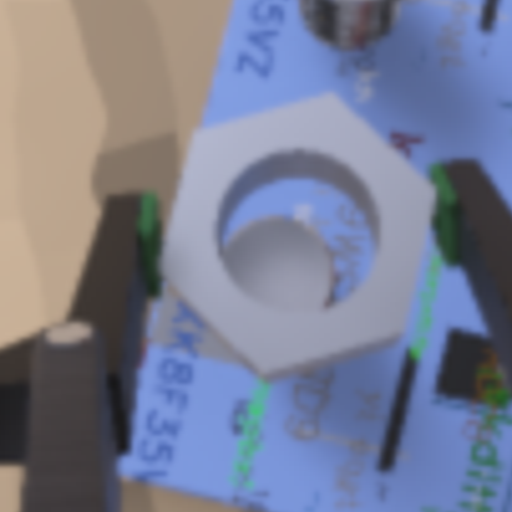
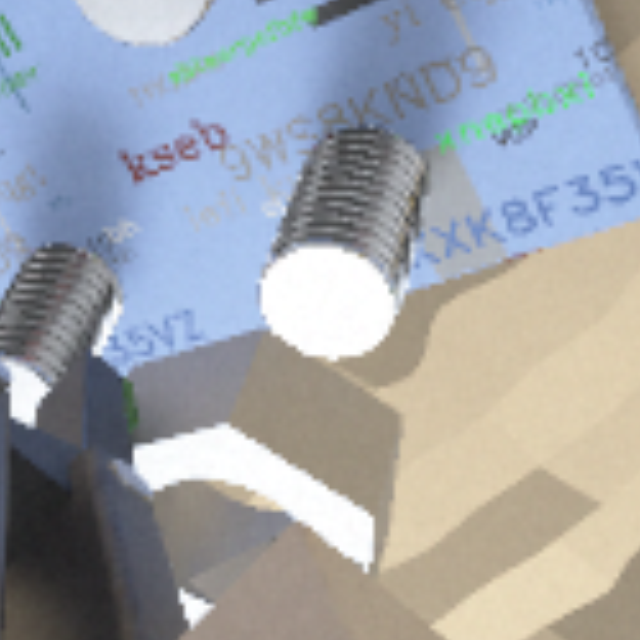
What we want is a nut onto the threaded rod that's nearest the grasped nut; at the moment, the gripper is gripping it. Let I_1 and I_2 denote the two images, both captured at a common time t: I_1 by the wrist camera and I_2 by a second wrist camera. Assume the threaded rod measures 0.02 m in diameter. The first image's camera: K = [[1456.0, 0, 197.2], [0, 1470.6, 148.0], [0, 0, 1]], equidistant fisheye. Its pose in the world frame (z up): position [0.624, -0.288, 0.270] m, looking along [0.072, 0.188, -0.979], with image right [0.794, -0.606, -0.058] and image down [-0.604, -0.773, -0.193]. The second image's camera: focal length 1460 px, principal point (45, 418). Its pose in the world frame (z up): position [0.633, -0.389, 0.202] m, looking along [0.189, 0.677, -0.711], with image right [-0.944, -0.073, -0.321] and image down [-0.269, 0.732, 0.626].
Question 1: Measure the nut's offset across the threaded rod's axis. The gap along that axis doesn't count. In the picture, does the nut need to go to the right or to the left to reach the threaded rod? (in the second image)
It needs to go to the right.

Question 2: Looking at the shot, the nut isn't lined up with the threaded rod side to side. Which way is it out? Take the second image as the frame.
Left

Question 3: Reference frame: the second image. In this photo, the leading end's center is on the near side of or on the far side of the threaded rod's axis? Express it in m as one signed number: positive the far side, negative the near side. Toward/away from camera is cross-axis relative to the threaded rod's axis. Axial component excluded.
-0.0024

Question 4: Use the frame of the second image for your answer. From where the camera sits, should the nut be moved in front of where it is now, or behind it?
behind
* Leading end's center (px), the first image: (297, 253)
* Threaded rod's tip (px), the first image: (276, 274)
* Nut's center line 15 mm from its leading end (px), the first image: (298, 233)
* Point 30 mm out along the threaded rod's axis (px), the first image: (275, 251)
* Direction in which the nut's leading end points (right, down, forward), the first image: [0.06, 0.24, 0.97]
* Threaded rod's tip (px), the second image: (326, 304)
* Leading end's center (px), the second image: (262, 446)
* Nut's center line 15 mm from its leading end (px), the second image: (229, 534)
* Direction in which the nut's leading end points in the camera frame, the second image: [0.35, -0.65, 0.68]
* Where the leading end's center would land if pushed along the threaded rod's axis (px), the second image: (315, 286)
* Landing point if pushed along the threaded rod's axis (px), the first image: (295, 279)
